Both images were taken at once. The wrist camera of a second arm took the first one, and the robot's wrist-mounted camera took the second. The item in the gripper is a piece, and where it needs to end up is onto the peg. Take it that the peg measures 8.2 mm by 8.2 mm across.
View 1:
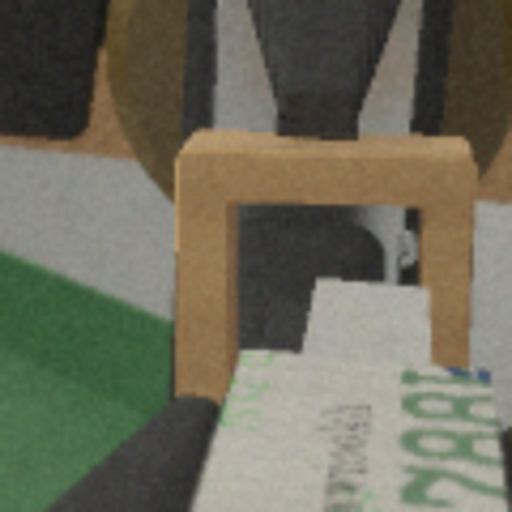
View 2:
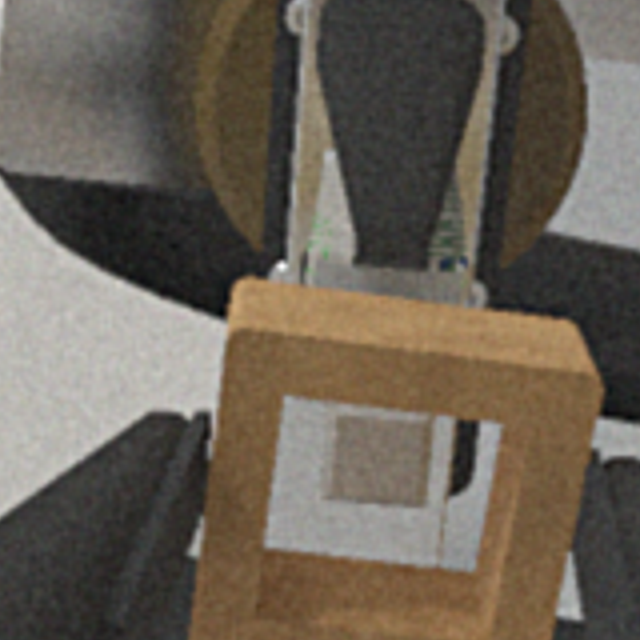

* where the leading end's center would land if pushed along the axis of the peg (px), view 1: (317, 333)
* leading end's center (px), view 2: (383, 459)
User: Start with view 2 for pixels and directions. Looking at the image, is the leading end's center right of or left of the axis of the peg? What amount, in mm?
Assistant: right, 0.5 mm
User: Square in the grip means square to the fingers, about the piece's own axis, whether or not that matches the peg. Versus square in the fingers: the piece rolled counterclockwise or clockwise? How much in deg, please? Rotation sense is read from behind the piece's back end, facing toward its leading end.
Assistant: clockwise, 3°
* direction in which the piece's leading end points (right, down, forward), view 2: [-0.05, -0.39, 0.92]
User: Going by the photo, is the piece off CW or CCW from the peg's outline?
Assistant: It's off 3° CW.
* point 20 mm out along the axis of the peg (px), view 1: (374, 266)
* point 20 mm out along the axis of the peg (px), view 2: (371, 579)
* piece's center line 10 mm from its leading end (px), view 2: (389, 518)
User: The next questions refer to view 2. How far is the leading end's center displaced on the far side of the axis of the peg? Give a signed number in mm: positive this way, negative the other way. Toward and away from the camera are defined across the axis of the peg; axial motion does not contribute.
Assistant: -3.7
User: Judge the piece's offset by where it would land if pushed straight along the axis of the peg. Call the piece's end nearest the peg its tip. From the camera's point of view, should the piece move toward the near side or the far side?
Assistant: Toward the far side.
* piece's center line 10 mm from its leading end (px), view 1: (327, 274)
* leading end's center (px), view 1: (323, 300)
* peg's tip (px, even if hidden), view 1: (368, 333)
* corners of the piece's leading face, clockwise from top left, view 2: (234, 274), (581, 321), (519, 627), (196, 590)
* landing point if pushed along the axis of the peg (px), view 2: (385, 412)
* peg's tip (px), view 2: (376, 459)
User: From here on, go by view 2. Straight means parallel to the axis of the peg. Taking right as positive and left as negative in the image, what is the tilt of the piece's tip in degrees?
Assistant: -3°
